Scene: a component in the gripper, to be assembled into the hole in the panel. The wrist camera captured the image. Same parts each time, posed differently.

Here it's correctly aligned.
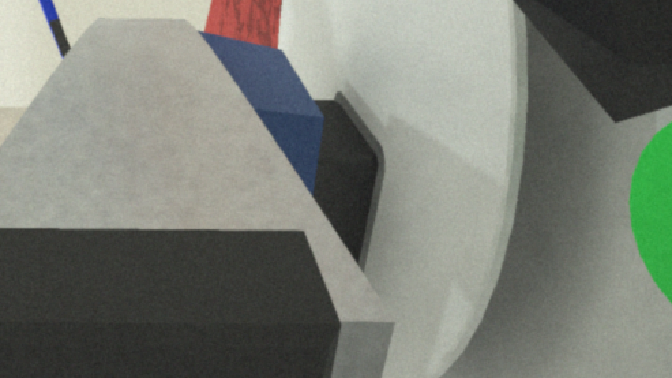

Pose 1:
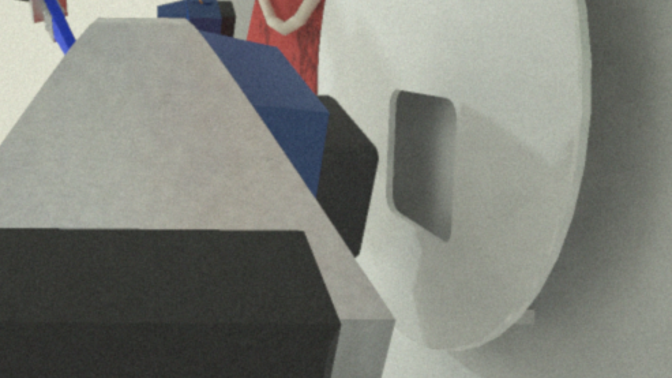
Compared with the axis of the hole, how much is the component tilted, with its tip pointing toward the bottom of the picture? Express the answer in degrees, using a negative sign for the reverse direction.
-2

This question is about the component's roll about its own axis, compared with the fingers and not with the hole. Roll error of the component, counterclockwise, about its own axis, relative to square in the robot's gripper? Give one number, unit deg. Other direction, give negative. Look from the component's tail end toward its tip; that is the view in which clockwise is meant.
0

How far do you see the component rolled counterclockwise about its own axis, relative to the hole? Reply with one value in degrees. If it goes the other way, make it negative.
-20
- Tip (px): (344,173)
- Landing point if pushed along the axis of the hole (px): (431,173)

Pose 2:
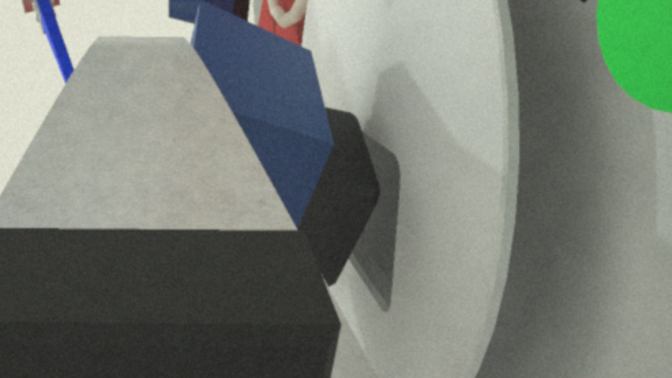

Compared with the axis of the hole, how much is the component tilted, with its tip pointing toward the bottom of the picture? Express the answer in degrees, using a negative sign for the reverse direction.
11

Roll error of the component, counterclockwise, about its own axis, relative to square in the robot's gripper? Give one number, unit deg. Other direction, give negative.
-7

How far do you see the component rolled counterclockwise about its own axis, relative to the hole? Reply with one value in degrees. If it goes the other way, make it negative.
-23
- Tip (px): (344,198)
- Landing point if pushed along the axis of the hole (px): (370,199)

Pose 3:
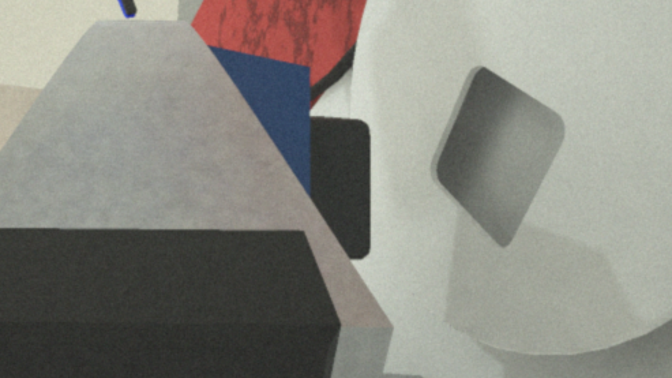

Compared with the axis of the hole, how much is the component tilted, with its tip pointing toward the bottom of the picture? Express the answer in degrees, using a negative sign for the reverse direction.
-6

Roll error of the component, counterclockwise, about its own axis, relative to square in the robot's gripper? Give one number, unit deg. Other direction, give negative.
25

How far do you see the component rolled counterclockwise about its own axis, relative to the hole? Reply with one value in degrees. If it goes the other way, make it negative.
25
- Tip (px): (346,181)
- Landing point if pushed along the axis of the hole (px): (474,195)

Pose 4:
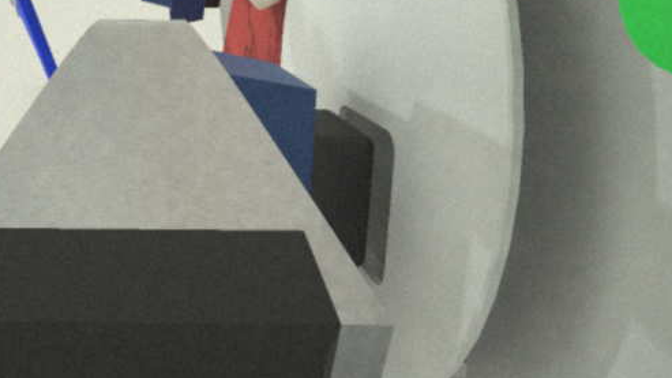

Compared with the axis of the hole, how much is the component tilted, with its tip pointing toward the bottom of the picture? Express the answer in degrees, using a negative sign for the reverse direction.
0

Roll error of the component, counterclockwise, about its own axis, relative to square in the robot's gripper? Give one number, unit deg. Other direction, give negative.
13

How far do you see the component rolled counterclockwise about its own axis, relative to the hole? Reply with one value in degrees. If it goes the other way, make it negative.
-1
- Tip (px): (346,183)
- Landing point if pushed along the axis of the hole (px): (355,183)

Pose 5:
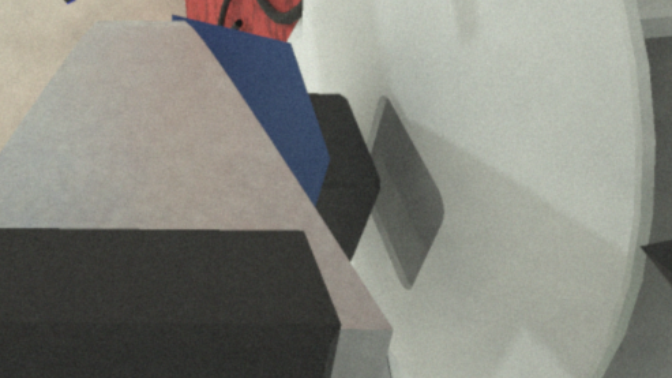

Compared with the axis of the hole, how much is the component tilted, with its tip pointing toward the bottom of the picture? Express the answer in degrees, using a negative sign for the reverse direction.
6

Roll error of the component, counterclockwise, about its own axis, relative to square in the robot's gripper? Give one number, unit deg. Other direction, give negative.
-15

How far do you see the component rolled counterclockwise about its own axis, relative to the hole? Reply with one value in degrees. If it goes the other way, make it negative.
3
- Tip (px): (347,178)
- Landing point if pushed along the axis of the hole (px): (386,174)

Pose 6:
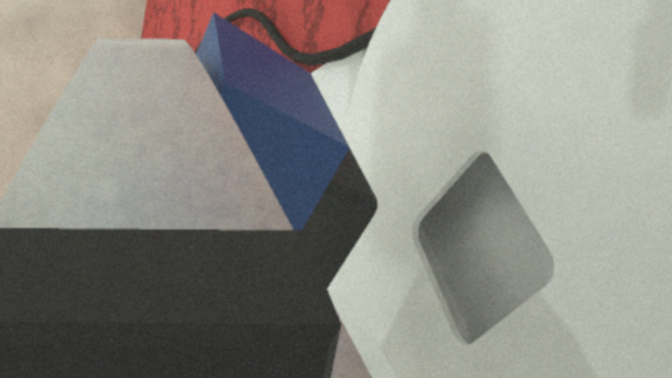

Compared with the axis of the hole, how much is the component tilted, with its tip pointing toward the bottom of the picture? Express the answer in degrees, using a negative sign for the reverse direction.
10

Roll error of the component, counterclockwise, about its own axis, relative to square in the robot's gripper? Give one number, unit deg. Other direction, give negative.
0

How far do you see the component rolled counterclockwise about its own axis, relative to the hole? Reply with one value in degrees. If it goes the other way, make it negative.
15
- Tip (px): (332,216)
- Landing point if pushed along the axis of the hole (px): (450,233)

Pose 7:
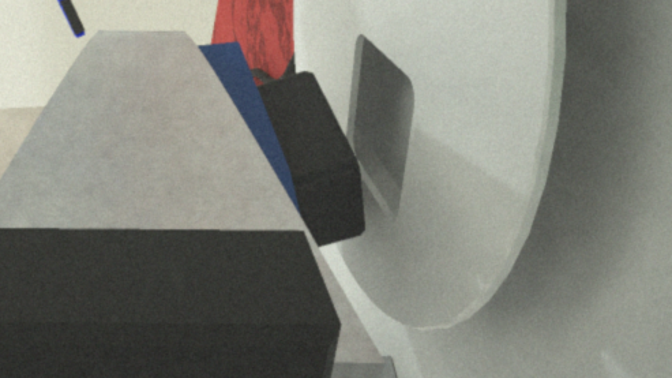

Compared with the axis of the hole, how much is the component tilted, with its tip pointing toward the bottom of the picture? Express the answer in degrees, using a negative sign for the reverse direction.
-15

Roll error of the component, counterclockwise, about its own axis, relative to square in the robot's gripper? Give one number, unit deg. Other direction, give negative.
-21

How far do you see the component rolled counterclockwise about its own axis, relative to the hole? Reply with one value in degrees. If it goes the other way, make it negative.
-22
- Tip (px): (338,150)
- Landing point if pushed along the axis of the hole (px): (374,149)
